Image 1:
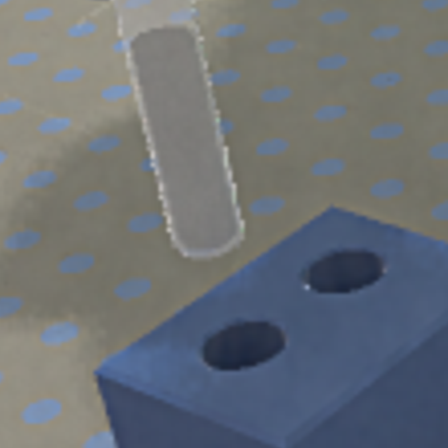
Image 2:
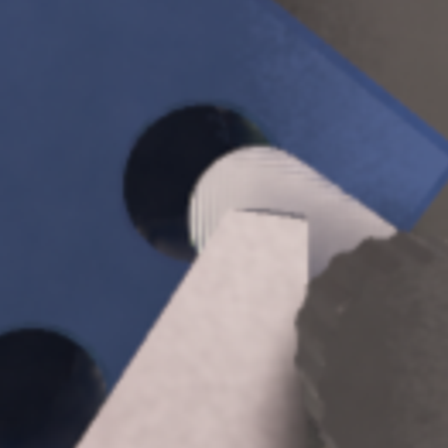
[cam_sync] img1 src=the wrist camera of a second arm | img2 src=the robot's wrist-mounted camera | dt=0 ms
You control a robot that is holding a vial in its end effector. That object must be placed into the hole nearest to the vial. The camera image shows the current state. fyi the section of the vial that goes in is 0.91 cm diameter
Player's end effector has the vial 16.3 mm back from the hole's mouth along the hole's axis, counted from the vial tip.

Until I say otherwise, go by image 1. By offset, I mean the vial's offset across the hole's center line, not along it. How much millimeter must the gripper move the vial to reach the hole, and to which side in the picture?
1 mm to the right

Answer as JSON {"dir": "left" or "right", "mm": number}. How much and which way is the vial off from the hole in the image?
{"dir": "left", "mm": 1}

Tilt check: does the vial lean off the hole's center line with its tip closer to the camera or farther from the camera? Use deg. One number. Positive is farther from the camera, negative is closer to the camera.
-0.3

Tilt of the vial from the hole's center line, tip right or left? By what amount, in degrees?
0.9° left

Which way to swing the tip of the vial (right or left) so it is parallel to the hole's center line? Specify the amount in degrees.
0.9° right

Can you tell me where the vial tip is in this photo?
(209, 241)

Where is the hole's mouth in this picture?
(242, 342)

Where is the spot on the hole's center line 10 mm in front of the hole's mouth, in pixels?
(227, 280)

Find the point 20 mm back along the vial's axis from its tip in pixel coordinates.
(177, 105)

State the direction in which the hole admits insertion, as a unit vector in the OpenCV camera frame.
[0.08, 0.84, 0.53]

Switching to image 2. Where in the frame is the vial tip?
(255, 214)

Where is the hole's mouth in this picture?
(202, 184)

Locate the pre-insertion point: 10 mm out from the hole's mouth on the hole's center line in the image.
(225, 203)

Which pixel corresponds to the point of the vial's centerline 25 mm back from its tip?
(326, 279)

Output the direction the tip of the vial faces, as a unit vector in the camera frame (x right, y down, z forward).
[-0.19, 0.00, 0.98]

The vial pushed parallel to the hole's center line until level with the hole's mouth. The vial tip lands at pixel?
(216, 183)

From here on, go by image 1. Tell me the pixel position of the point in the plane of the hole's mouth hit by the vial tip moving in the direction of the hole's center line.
(235, 343)

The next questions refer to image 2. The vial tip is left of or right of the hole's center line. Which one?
Right

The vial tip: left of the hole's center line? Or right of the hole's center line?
Right
